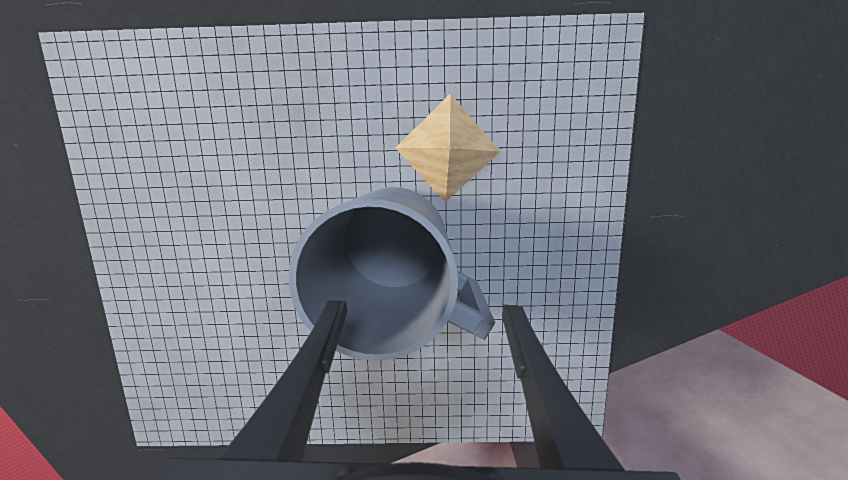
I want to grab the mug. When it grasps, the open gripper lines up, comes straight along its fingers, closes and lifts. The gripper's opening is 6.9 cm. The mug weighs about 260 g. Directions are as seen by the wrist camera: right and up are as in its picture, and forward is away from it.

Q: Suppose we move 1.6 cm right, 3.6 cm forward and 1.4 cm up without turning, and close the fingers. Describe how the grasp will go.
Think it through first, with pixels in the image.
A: Open fingertips: (390, 267) and (515, 270)
Their height above the table: 8.2 cm
Way in: clear.
The fingers overlap it by 2.4 cm from their tips.
Width at the pads: 0.4 cm
Once gripped, the pads press on it head-on.
Weight: about 260 g
Center of mass: (395, 258)
The pads can hold that.
Answer: It's held firmly, and lifts cleanly.

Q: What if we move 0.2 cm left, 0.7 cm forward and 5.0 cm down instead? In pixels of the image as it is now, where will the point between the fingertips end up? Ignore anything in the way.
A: (420, 410)

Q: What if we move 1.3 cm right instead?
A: (453, 307)

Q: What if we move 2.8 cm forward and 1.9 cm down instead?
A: (425, 332)

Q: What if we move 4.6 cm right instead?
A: (527, 307)

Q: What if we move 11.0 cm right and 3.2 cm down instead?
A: (672, 378)

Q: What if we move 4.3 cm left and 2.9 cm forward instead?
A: (342, 296)

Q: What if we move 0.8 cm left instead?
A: (406, 307)

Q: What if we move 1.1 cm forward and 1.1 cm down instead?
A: (424, 325)
